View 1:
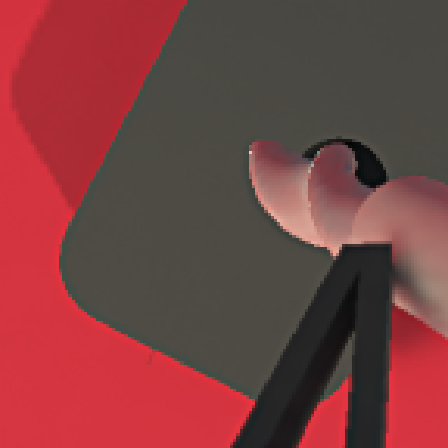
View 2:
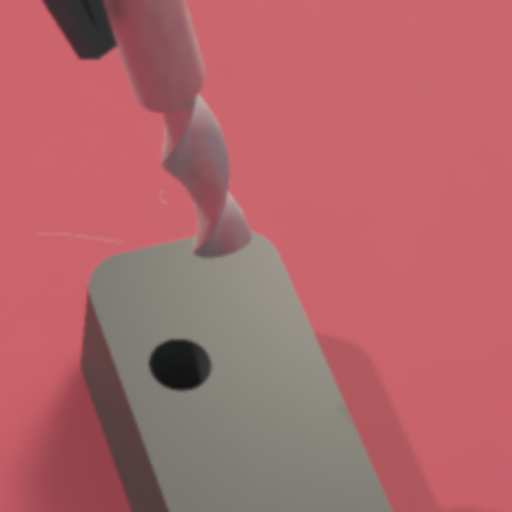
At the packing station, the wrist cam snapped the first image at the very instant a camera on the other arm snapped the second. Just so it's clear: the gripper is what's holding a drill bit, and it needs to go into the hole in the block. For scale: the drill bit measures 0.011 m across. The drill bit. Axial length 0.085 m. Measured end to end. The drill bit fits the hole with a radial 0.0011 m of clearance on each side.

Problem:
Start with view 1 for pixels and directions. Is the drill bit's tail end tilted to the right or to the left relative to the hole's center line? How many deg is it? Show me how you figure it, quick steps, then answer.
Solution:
Leading end at (288, 173)
50 mm back along its center line: (419, 242)
If it were straight, that would be at (221, 171)
The difference has a component of 194.8 px to the right
At about 11.8 px/mm, that's 194.8 / 11.8 = 16.5 mm
Its tail end leans asin(16.5 / 50) = 19° that way, so its leading end points to the left
Final answer: right, 19 deg

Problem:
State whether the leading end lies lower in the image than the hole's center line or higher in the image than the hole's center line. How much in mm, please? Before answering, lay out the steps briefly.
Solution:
Leading end at (288, 173), hole at (339, 186)
Gap along the axis ≈ 36.7 mm
Pushed straight in, it lands at (319, 174)
Its miss has a component of 11.4 px toward the top of the picture
Scale that way ≈ 7.34 px/mm
Offset = 11.4 / 7.34 = 1.6 mm
Final answer: higher, 1.6 mm

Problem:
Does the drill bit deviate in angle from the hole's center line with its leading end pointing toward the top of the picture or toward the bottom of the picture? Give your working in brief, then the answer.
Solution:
Leading end at (288, 173)
50 mm back along its center line: (419, 242)
If it were straight, that would be at (221, 171)
The difference has a component of 71.5 px toward the bottom of the picture
At about 11.66 px/mm, that's 71.5 / 11.66 = 6.1 mm
Its tail end leans asin(6.1 / 50) = 7° that way, so its leading end points toward the top of the picture
Final answer: up

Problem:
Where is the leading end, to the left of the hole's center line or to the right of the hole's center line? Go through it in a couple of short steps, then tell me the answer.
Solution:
Leading end at (288, 173), hole at (339, 186)
Gap along the axis ≈ 36.7 mm
Pushed straight in, it lands at (319, 174)
Its miss has a component of 19.5 px to the left
Scale that way ≈ 7.43 px/mm
Offset = 19.5 / 7.43 = 2.6 mm
Final answer: left

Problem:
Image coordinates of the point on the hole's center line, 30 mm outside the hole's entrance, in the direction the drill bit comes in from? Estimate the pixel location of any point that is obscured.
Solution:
(317, 187)

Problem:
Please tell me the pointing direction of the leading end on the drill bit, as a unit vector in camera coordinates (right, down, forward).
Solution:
[-0.37, -0.12, 0.92]

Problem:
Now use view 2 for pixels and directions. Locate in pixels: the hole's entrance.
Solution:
(180, 364)

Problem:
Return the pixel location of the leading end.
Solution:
(222, 244)

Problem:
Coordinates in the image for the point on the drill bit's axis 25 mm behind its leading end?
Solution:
(196, 166)

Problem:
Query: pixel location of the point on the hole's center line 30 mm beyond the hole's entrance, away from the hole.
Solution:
(200, 270)

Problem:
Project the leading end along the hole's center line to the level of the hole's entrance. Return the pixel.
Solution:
(194, 362)

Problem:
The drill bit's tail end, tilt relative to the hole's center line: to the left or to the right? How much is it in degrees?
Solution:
left, 17 deg

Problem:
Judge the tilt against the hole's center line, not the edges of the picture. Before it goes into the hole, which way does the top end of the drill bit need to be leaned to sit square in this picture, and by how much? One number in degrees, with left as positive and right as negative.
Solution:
-17°
